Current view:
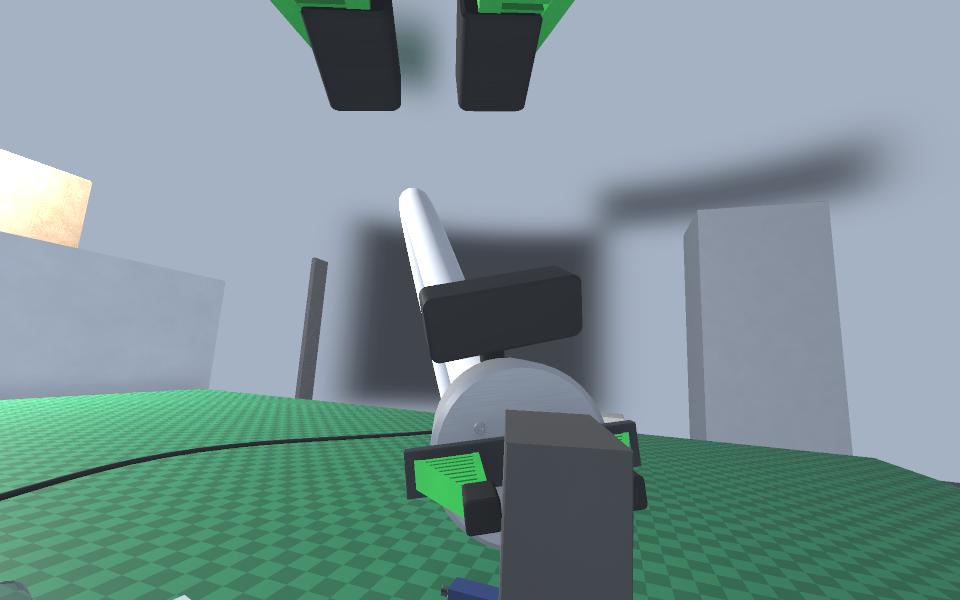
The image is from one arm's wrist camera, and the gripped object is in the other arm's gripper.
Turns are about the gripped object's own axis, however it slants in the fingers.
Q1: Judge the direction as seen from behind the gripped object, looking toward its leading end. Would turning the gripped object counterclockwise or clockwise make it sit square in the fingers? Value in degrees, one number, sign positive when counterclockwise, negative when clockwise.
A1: -9

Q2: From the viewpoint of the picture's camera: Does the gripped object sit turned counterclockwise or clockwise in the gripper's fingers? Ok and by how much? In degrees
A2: Clockwise, 9°
